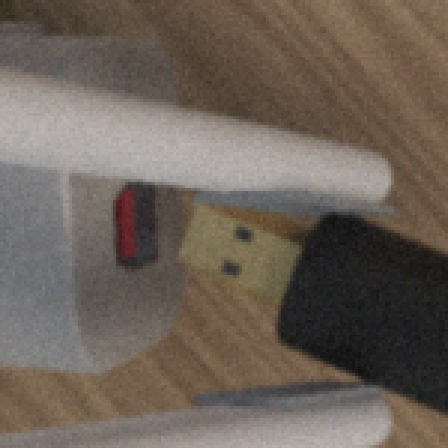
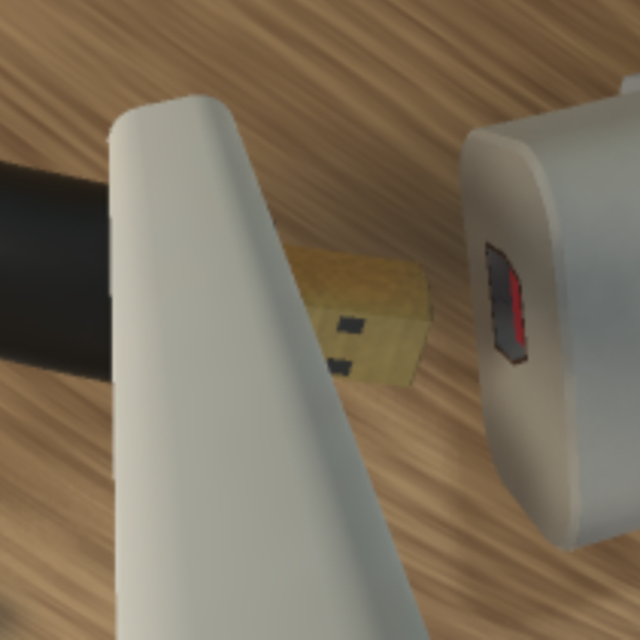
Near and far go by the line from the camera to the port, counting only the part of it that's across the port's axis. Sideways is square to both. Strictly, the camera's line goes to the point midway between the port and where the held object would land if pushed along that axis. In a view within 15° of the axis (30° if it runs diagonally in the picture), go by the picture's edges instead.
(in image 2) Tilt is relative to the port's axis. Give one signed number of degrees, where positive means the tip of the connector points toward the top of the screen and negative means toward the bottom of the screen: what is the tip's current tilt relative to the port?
-18
